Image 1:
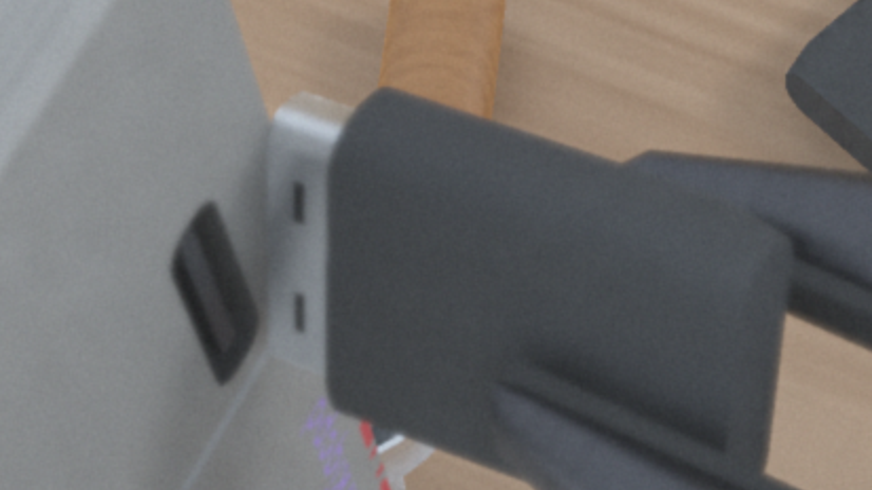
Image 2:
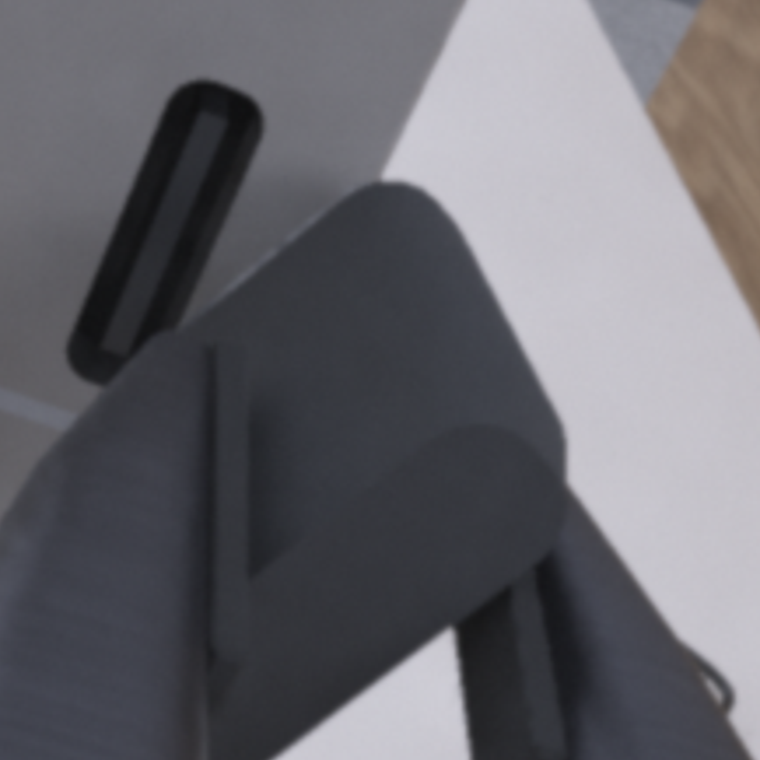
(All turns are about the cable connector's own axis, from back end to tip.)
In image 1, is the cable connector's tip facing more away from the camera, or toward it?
away
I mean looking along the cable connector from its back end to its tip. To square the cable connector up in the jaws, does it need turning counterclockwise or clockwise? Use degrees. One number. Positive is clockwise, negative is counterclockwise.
-28
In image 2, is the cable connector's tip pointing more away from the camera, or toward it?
away
